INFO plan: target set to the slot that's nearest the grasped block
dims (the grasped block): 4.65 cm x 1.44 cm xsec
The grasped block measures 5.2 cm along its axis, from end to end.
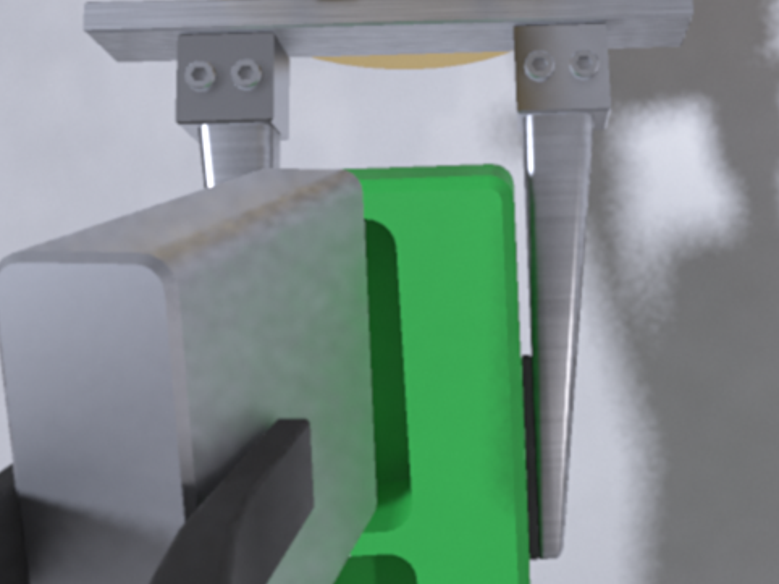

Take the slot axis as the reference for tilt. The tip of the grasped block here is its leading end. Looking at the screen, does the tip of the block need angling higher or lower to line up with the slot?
Lower

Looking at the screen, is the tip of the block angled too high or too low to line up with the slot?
Too high

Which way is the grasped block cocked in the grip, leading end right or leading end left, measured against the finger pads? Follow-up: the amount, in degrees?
right, 4°

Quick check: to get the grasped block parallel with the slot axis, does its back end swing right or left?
right

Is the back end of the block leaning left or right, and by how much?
Left, 7°

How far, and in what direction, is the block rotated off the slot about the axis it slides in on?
2 degrees clockwise

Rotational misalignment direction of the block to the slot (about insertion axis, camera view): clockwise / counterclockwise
clockwise

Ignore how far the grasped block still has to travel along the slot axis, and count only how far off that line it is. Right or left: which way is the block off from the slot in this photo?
It's off to the right.

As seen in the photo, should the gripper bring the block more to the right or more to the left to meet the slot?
It should bring it more to the left.

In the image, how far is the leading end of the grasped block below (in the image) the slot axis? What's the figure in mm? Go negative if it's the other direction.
-12

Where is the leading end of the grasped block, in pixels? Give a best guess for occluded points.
(315, 349)

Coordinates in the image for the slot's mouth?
(345, 381)

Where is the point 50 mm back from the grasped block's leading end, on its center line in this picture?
(116, 536)

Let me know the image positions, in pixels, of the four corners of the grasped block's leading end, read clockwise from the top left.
(254, 173), (357, 174), (373, 515), (276, 512)

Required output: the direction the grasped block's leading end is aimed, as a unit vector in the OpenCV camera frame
[0.06, -0.20, 0.98]

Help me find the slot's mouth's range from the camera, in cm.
16.2 cm

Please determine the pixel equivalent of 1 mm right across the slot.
6.6

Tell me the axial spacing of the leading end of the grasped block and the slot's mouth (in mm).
26 mm

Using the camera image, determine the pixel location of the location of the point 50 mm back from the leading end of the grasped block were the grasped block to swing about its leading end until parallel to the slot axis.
(192, 517)

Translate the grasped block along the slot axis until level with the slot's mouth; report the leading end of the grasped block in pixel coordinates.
(348, 305)
